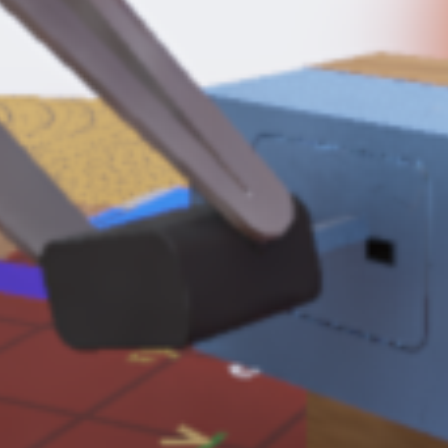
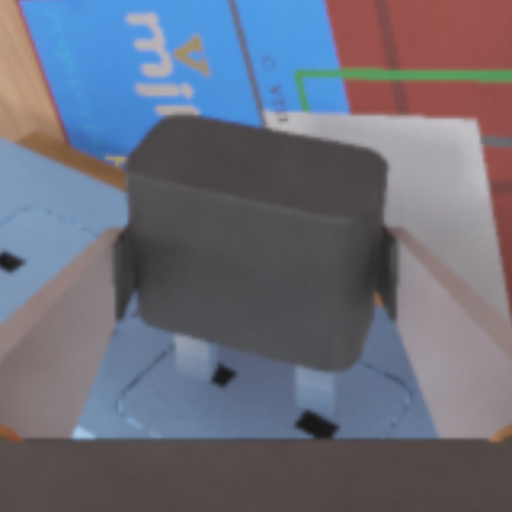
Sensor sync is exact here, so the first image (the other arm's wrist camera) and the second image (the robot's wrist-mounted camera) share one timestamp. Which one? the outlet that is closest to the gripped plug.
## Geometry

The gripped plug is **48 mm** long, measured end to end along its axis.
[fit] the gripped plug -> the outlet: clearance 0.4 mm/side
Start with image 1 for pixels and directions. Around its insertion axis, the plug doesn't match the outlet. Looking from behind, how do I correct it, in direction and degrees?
Clockwise by 15°

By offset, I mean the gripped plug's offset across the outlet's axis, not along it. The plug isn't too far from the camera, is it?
No, it isn't.

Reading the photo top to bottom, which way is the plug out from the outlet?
Toward the top

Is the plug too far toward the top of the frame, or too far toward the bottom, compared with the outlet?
Too far toward the top

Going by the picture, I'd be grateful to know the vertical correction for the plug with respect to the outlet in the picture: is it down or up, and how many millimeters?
Down, 3 mm

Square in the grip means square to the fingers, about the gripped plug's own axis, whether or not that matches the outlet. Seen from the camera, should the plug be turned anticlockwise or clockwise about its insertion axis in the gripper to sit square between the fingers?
Anticlockwise
